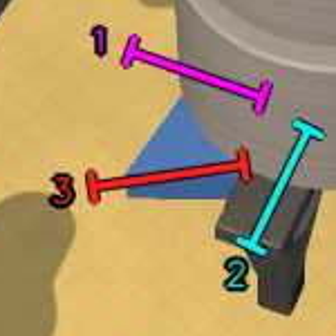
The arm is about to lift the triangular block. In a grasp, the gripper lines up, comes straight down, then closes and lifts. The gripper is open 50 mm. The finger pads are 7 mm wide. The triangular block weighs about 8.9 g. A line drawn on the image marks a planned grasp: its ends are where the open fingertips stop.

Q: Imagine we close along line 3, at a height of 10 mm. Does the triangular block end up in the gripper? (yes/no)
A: yes
